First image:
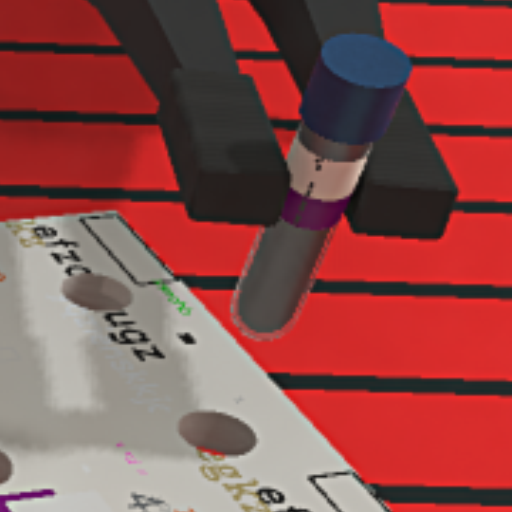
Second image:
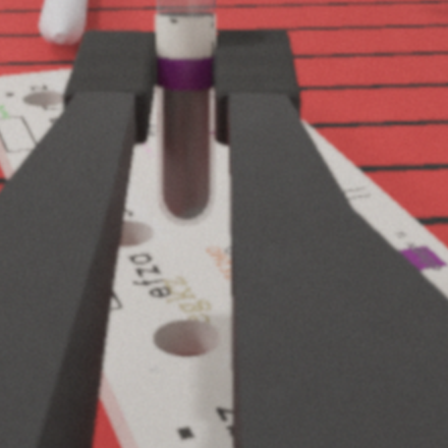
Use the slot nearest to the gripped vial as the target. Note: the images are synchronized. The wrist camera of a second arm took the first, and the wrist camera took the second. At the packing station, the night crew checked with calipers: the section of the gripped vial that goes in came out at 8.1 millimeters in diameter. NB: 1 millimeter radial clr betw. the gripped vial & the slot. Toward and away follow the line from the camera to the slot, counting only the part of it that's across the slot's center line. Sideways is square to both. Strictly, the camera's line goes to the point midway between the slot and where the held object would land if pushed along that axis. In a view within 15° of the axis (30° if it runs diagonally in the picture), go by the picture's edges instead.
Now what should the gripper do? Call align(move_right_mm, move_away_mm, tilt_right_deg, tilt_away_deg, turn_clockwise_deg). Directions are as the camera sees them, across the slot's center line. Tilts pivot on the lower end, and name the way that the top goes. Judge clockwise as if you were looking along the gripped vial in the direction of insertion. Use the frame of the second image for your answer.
align(0.0, -2.1, 0, -10, 0)
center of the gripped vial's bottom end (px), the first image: (255, 330)
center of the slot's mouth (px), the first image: (217, 433)
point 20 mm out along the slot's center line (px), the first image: (257, 302)
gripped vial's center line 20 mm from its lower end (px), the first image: (306, 206)
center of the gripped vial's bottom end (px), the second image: (186, 224)
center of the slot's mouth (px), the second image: (186, 337)
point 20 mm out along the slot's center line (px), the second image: (186, 213)
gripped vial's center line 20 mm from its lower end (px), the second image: (186, 85)
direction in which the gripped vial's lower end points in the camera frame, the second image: [0.00, 0.99, 0.17]
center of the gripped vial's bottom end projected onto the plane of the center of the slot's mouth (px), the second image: (186, 329)
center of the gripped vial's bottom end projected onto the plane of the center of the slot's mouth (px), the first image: (220, 442)
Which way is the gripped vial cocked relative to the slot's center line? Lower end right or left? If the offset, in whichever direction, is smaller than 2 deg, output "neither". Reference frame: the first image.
left
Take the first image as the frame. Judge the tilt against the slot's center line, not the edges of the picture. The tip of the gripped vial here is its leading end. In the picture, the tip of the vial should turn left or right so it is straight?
right
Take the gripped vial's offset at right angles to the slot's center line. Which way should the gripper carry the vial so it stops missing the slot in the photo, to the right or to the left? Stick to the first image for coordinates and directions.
It should carry it to the left.
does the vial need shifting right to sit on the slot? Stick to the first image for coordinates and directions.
no
